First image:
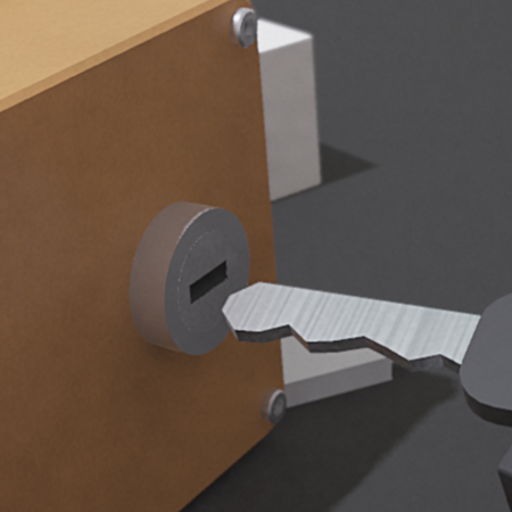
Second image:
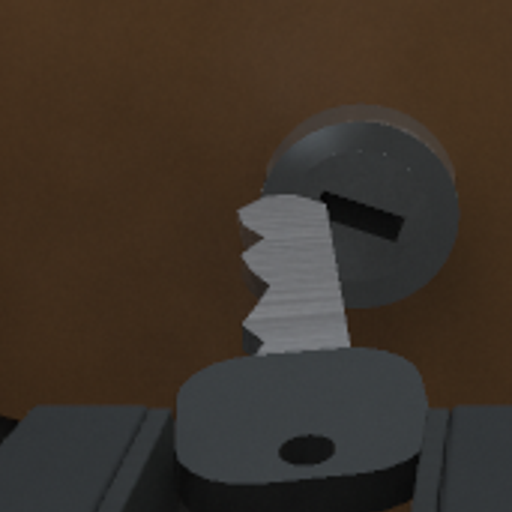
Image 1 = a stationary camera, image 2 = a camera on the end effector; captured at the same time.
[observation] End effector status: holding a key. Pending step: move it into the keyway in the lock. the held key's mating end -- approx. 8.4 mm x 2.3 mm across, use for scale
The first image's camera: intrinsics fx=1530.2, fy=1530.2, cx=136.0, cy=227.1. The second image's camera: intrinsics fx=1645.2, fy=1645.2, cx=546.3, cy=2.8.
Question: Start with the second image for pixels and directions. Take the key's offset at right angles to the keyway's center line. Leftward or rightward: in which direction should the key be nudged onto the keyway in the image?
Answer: Rightward
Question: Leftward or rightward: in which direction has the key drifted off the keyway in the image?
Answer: Leftward
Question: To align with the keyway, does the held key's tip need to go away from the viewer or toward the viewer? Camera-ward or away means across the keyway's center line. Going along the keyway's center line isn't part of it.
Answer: away
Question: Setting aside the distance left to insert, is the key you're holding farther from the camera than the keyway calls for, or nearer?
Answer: Nearer
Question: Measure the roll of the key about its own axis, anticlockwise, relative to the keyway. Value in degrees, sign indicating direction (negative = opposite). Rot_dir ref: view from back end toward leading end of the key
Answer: 21.6
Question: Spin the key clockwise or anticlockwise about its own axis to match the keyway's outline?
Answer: clockwise
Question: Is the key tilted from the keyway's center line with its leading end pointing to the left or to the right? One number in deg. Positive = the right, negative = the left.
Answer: -6.0
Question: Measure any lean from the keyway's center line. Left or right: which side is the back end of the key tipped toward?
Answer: Right
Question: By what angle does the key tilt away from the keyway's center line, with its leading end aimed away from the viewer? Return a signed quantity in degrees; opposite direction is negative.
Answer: -1.3
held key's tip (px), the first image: [228, 308]
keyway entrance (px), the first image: [208, 281]
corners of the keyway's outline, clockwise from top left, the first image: [188, 285], [225, 259], [227, 278], [190, 304]
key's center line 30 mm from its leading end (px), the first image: [449, 344]
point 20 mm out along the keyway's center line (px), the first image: [334, 310]
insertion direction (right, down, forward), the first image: [-0.79, -0.16, 0.58]
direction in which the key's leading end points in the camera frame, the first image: [-0.85, -0.12, 0.51]
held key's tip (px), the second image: [280, 206]
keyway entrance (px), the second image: [359, 216]
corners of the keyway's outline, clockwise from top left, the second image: [323, 190], [405, 217], [395, 242], [313, 215]
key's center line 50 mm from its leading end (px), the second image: [310, 492]
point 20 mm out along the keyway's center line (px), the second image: [356, 296]
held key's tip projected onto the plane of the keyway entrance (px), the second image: [285, 173]
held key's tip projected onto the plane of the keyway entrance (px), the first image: [170, 295]
